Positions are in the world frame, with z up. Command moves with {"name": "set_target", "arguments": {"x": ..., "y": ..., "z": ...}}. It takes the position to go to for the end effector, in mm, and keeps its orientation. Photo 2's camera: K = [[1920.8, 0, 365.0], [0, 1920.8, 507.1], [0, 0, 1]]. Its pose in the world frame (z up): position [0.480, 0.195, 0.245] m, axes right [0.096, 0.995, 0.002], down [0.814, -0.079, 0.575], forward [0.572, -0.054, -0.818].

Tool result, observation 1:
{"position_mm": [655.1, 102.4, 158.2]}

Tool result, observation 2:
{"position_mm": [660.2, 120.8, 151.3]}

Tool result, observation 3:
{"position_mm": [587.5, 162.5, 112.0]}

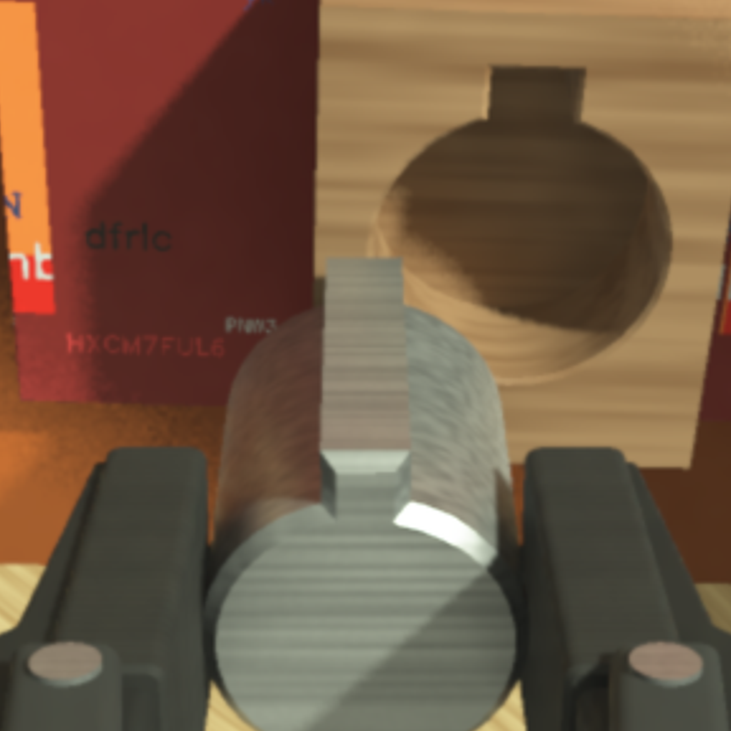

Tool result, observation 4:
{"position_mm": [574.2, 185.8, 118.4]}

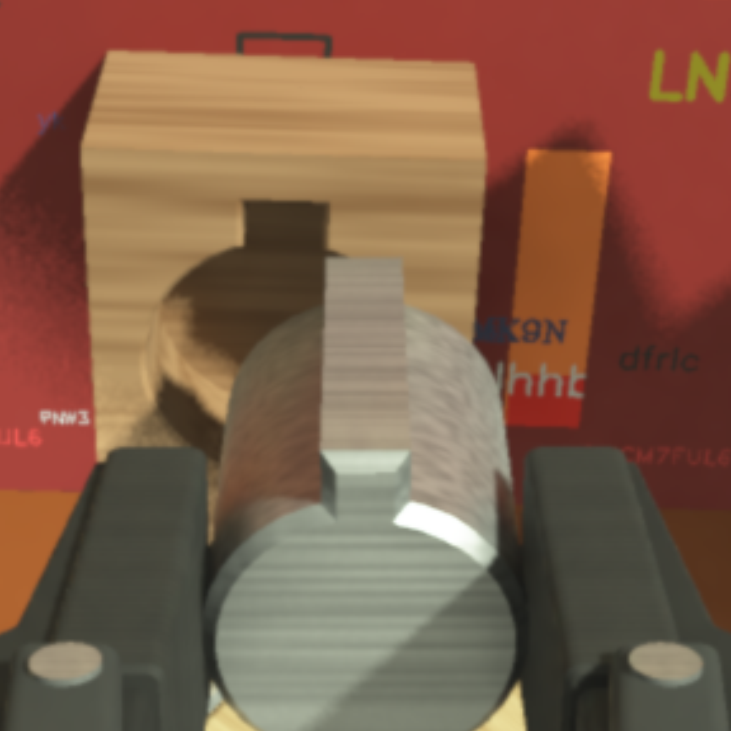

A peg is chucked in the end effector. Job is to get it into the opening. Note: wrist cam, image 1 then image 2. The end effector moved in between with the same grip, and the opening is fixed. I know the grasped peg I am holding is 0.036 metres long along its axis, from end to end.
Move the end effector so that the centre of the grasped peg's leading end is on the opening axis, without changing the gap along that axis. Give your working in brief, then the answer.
Now at [574.2, 185.8, 118.4]
Move by [-1.0, -8.0, 0.0]
x: 574.2 - 1.0 = 573.2
y: 185.8 - 8.0 = 177.8
z: 118.4 + 0.0 = 118.4
Answer: {"name": "set_target", "arguments": {"x": 573.2, "y": 177.8, "z": 118.4}}
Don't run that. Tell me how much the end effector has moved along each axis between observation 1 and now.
[-80.9, 83.4, -39.8]
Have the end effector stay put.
{"name": "set_target", "arguments": {"x": 574.2, "y": 185.8, "z": 118.4}}
